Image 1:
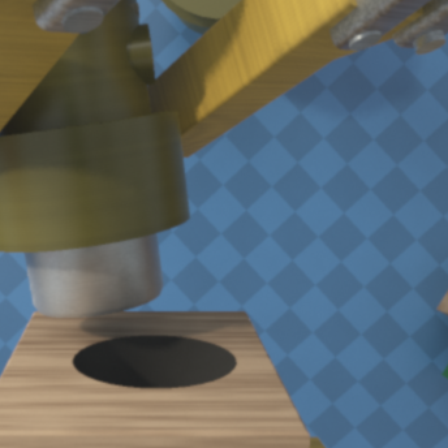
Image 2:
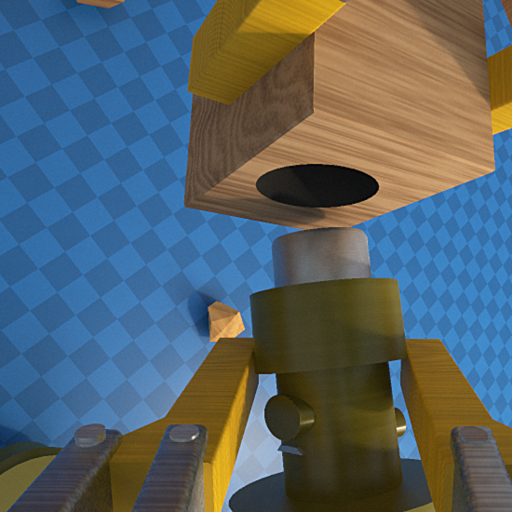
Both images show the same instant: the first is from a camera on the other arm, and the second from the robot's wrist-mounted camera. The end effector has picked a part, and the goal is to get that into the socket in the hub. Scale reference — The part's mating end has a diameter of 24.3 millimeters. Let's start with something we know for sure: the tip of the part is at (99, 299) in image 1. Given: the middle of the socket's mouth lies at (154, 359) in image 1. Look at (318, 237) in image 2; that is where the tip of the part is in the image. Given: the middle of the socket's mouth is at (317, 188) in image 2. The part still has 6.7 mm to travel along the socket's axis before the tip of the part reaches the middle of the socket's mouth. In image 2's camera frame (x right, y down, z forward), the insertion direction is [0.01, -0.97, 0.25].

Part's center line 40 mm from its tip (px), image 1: (65, 76)
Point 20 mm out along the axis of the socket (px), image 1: (155, 242)
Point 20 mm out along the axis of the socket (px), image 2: (316, 275)
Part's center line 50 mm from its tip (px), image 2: (339, 443)
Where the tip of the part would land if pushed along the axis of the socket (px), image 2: (319, 212)
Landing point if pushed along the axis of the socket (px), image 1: (99, 334)
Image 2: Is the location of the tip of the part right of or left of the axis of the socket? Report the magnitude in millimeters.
Right, 0.5 mm
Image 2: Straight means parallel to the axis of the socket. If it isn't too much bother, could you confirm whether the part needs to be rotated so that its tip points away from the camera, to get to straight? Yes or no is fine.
Yes
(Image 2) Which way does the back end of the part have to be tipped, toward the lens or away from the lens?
Toward the lens
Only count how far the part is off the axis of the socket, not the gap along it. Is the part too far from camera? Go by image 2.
Yes
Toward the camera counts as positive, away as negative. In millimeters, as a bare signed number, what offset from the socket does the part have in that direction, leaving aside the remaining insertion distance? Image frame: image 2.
-17.7
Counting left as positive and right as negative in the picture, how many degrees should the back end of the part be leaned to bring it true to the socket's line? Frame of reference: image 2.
7°
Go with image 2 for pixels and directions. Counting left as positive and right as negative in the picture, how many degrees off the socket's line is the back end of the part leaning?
-7°
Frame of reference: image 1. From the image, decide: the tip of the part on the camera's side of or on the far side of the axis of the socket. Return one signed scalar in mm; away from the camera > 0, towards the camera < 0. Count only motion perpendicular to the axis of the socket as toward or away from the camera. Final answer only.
14.8
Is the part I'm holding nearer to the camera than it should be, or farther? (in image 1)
It's farther than it should be.
